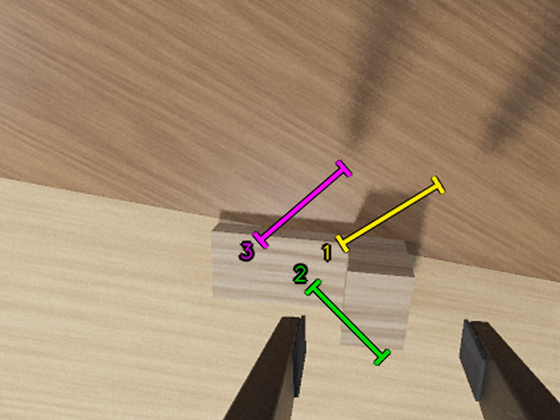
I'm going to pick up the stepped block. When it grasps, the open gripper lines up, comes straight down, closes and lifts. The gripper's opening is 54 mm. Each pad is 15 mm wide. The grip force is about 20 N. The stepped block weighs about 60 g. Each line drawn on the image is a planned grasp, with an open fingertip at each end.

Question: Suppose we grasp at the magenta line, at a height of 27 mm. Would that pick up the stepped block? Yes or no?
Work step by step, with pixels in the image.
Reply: Open fingertips: (260, 240) and (343, 168)
Way in: clear.
Between the pads: nothing. They close 12 mm short of it.
Answer: No
